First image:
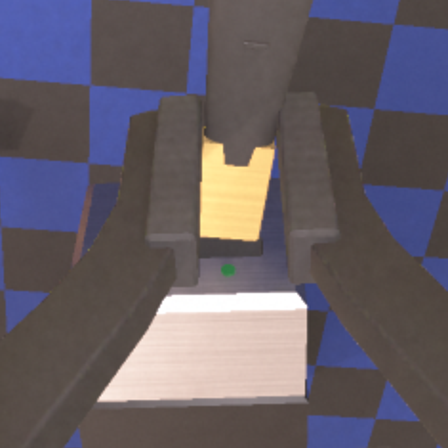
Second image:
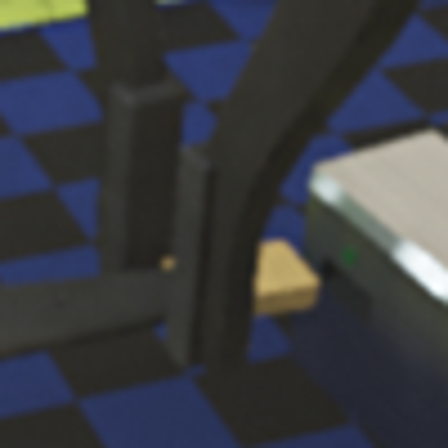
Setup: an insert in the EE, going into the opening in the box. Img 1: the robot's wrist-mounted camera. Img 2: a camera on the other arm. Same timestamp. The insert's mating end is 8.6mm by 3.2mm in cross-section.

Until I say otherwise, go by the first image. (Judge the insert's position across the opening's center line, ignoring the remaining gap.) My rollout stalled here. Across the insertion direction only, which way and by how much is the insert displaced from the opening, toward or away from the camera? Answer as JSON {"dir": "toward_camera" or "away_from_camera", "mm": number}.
{"dir": "toward_camera", "mm": 5}

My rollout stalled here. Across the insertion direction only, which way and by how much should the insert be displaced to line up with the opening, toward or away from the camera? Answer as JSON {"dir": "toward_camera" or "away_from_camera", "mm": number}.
{"dir": "away_from_camera", "mm": 5}

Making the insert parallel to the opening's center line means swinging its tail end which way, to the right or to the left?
Left

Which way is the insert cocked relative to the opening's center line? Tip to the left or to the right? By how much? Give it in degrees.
Left, 9°

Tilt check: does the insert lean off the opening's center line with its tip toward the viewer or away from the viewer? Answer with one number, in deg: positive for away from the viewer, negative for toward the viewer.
2

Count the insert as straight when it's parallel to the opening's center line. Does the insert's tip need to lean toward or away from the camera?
It needs to lean toward the camera.

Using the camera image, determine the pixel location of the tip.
(224, 230)

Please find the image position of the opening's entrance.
(228, 247)

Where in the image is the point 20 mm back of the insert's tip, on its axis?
(244, 102)

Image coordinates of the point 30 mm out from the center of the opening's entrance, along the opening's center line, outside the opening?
(220, 57)

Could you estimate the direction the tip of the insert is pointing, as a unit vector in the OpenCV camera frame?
[-0.13, 0.79, 0.60]

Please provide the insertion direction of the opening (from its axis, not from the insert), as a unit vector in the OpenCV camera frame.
[0.02, 0.82, 0.57]

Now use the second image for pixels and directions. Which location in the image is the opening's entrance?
(345, 291)

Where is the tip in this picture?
(299, 273)

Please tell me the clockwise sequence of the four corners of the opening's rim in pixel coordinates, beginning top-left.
(323, 254), (374, 298), (369, 328), (318, 283)

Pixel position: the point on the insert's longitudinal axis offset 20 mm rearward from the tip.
(134, 300)

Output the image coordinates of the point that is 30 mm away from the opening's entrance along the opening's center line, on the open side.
(121, 363)

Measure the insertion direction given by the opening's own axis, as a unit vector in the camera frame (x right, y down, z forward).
[0.90, -0.26, 0.35]

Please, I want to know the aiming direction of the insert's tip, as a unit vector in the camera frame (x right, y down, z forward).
[0.95, -0.15, 0.26]

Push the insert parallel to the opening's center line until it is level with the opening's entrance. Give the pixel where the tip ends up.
(352, 256)

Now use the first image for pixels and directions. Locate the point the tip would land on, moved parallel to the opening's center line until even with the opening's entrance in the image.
(226, 272)
